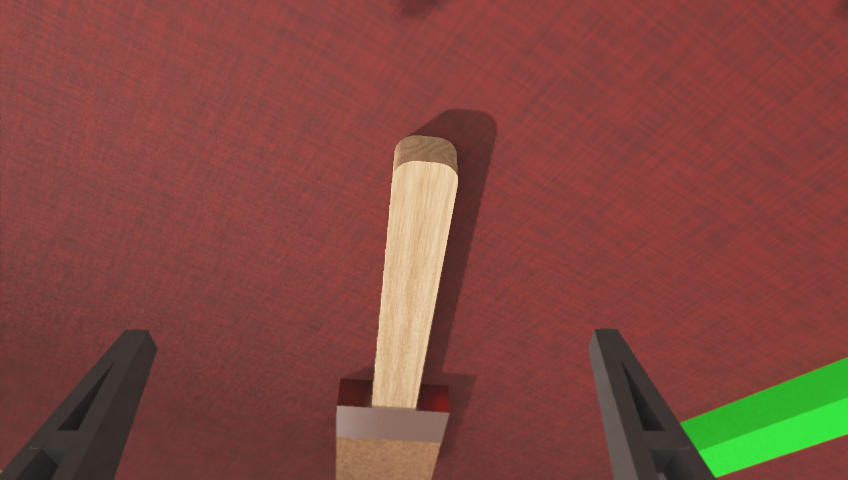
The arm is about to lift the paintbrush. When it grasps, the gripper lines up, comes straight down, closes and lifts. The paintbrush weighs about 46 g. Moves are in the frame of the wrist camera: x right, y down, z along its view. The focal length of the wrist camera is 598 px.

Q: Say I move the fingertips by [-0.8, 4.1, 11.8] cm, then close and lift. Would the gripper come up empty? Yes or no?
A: No

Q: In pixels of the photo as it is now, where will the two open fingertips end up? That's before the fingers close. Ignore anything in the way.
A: [261, 390] and [491, 390]

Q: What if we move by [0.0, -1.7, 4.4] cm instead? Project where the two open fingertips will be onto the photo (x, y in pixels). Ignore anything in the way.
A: [221, 255] and [548, 253]

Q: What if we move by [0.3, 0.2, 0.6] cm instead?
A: [178, 344] and [596, 343]

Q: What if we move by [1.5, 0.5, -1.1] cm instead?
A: [203, 373] and [681, 373]

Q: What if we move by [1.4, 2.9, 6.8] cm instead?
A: [288, 390] and [575, 390]
